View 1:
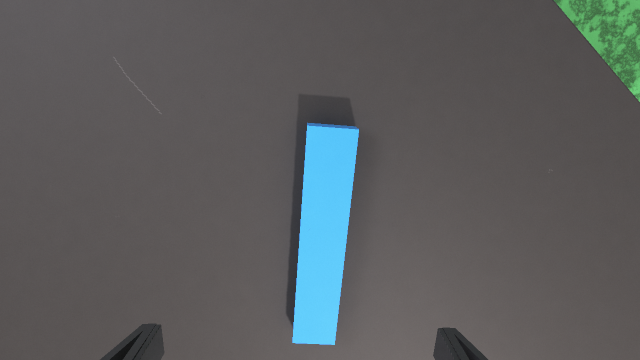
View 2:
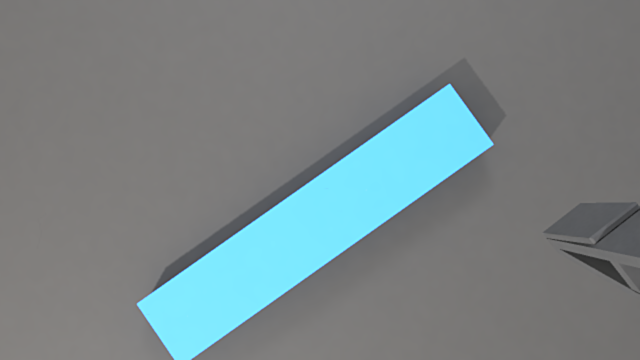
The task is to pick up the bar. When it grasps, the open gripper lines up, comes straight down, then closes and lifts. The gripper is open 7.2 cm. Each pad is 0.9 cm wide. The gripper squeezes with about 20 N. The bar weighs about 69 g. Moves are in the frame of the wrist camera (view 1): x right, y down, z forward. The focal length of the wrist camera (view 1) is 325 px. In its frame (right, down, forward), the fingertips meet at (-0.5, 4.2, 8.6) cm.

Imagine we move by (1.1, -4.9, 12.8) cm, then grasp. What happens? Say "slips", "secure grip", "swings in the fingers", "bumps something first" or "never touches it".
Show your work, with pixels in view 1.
Open fingertips: (274, 168) and (383, 172)
Their height above the table: 0.5 cm
Way in: clear.
The fingers overlap it by 1.1 cm from their tips.
Width at the pads: 3.1 cm
Once gripped, the pads press on it head-on.
Weight: about 69 g
Center of mass: (321, 241), 5.1 cm horizontally from the middle of where it's gripped
The pads can hold that.
Answer: secure grip
